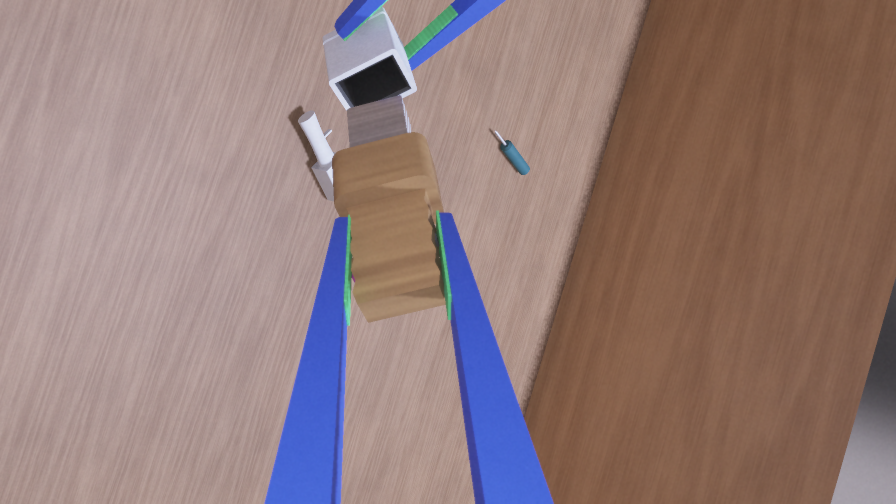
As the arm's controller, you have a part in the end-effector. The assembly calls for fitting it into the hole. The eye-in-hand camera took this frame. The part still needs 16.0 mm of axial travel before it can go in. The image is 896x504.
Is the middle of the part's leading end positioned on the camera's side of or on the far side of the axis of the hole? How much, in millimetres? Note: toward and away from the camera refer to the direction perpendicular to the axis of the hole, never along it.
2 mm to the camera's side
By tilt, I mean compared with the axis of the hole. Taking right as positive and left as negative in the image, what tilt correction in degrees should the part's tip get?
-4°
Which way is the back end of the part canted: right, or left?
It's canted left.
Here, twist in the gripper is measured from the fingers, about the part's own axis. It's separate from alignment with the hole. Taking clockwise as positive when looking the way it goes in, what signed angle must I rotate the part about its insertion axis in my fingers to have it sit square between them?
13°
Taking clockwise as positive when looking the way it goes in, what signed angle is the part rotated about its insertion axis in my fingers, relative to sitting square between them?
-13°
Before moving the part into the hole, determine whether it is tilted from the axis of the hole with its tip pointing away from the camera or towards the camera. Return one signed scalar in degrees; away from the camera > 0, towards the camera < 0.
-5
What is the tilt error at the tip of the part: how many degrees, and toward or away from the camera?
5° toward the camera
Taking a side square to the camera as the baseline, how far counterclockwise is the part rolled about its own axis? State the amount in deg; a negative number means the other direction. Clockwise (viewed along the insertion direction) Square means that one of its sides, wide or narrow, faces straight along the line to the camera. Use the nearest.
10
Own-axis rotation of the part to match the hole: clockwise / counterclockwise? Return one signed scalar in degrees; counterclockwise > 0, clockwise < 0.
10
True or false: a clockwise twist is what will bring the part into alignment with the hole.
False
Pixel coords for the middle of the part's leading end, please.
[378, 114]
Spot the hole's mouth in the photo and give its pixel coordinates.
[373, 86]
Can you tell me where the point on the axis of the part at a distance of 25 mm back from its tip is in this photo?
[387, 183]
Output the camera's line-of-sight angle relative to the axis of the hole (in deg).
32
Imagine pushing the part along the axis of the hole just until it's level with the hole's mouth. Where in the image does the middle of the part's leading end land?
[370, 81]
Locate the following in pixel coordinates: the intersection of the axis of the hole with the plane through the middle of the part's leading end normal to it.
[381, 119]
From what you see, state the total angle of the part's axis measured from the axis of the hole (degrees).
7
